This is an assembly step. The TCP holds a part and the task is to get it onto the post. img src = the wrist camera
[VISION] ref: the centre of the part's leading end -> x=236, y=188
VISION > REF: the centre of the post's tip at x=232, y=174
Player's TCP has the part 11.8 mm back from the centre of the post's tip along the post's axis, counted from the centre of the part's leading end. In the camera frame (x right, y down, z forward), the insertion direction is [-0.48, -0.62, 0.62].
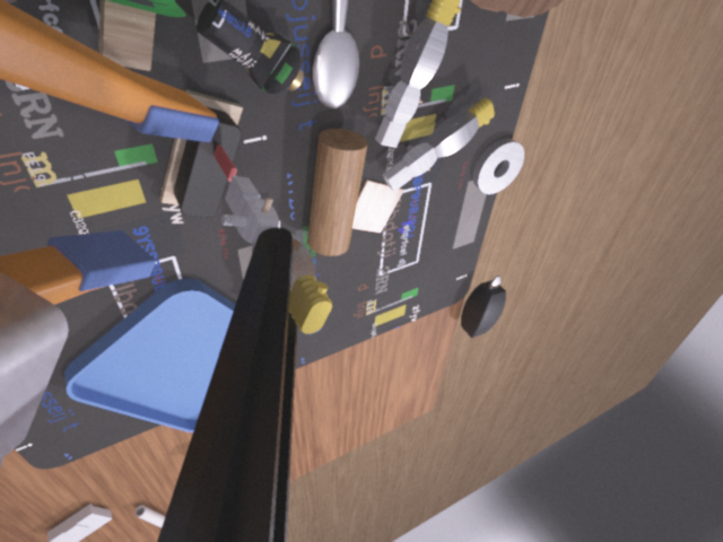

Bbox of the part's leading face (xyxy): [224, 175, 249, 201]
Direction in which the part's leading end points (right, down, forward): [-0.48, -0.62, 0.62]
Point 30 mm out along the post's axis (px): x=254, y=209
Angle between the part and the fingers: 28.7°
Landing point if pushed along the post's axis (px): x=228, y=175

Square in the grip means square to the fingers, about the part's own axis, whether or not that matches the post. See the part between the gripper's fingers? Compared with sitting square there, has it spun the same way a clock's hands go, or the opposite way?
It has spun the same way as a clock's hands, by 28.2°.

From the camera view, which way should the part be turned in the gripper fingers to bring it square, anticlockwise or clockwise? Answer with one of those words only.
anticlockwise
